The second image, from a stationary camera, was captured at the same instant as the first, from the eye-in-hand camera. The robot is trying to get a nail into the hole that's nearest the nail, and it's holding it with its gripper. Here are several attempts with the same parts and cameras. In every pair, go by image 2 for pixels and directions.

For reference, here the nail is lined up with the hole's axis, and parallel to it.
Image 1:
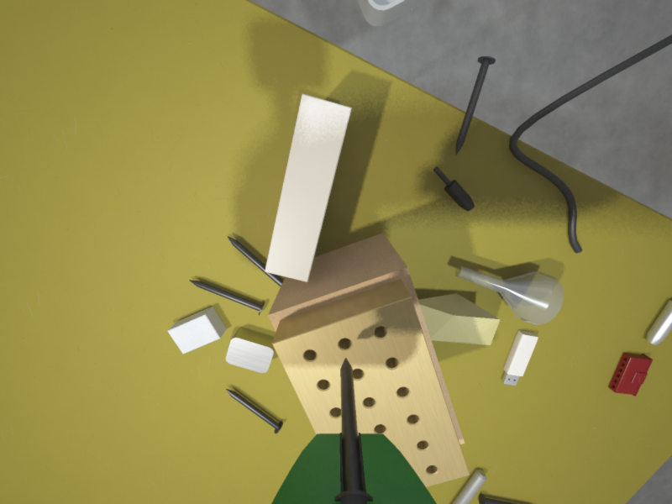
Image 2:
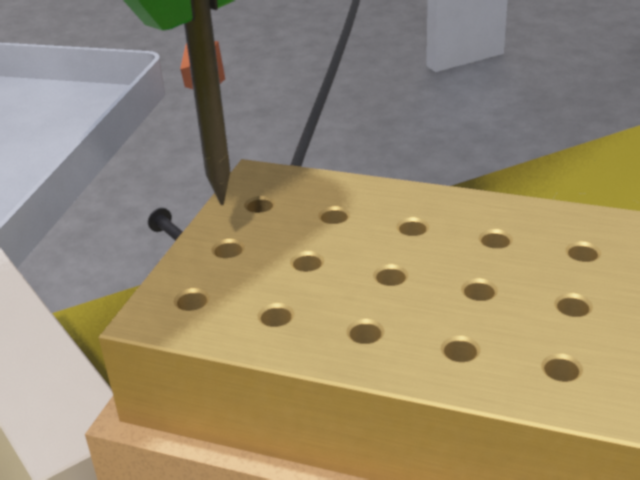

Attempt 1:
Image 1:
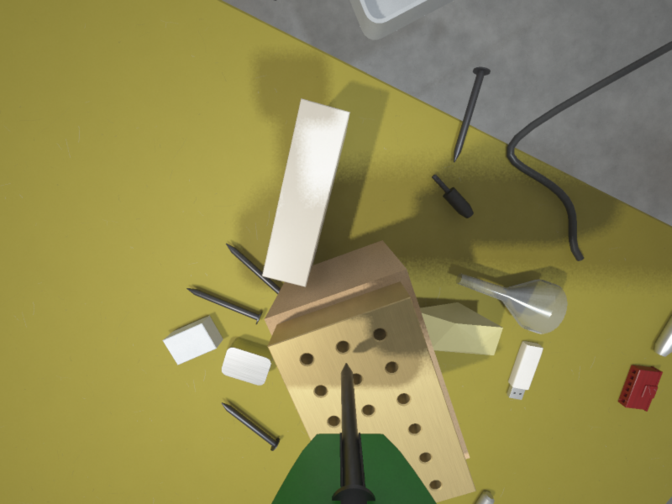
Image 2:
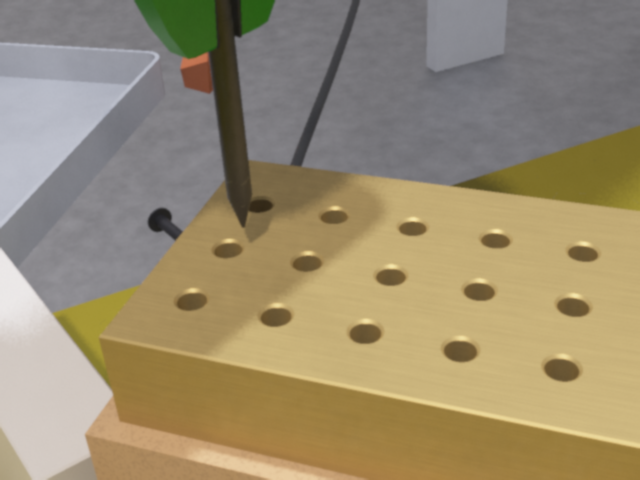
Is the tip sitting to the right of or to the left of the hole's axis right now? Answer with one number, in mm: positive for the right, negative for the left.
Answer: +4
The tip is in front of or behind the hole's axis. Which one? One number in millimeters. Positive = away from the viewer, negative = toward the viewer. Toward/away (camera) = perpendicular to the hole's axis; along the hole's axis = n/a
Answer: -2
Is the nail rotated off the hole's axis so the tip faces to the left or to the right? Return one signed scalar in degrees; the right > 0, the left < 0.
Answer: 0
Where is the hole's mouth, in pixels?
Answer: [228, 248]
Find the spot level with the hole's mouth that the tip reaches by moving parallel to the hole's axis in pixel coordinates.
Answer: [246, 252]
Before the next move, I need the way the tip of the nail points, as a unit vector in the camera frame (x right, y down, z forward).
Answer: [0.05, 0.82, 0.57]

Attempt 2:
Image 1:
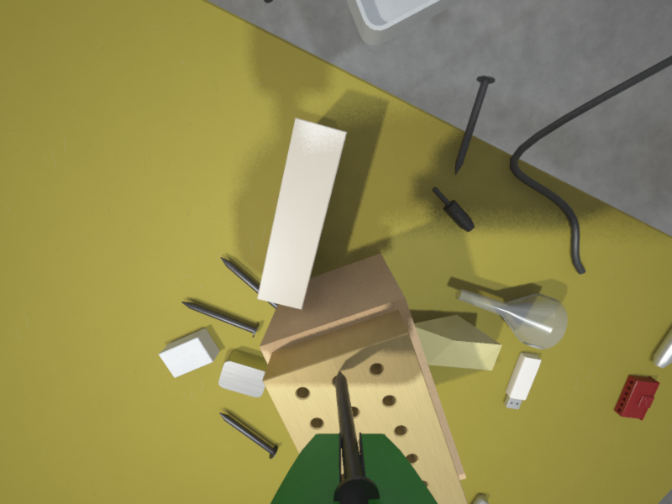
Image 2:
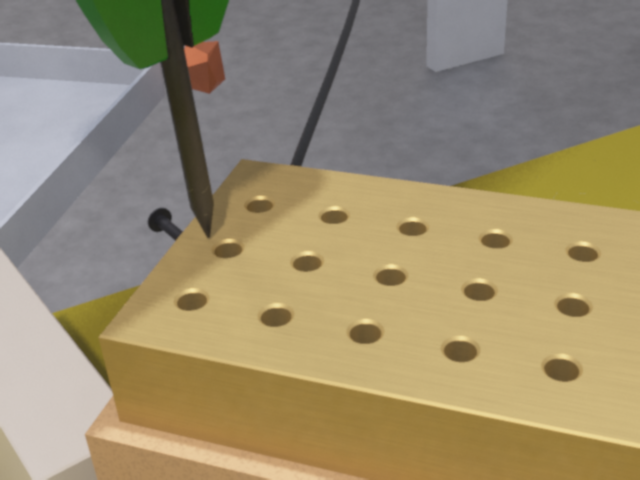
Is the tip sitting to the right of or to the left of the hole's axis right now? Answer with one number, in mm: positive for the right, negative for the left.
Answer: -4
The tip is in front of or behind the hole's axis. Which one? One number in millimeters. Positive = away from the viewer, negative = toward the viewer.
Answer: +5
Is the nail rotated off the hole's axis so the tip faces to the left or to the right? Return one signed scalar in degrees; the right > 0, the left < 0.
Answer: +3
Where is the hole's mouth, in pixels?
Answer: [228, 248]
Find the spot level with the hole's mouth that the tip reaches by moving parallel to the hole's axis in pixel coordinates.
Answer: [208, 239]
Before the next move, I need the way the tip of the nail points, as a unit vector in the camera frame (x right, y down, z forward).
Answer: [0.12, 0.88, 0.46]

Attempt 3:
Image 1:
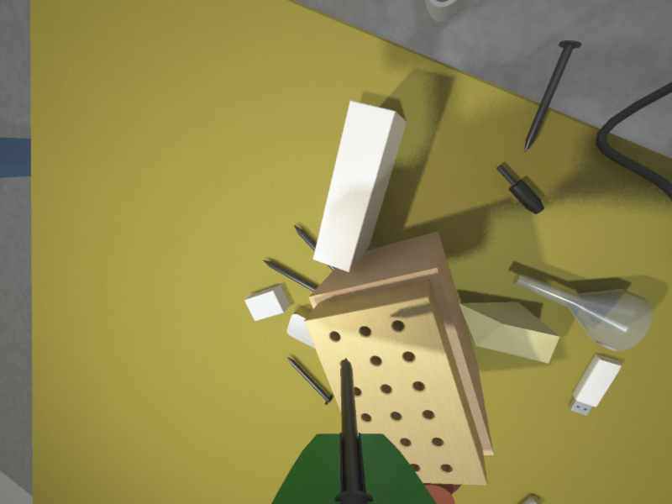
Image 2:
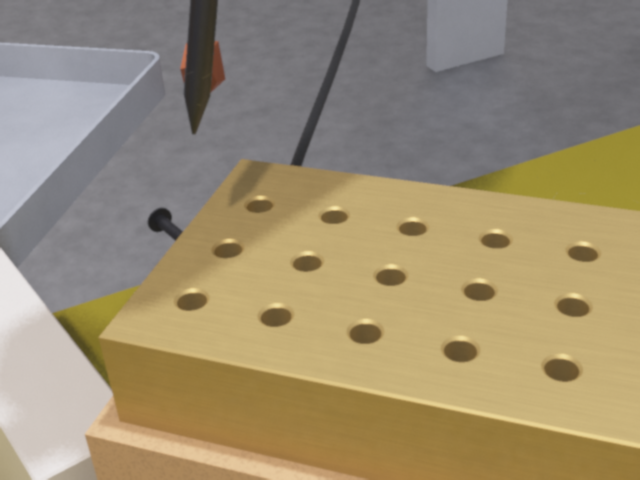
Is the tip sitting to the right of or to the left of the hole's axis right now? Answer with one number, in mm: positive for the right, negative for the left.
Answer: -4
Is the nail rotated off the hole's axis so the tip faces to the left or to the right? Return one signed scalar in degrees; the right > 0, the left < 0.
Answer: -12
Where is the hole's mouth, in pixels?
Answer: [228, 248]
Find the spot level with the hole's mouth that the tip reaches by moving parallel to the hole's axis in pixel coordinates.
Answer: [210, 249]
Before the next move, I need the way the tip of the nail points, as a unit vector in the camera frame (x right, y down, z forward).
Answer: [-0.12, 0.93, 0.34]
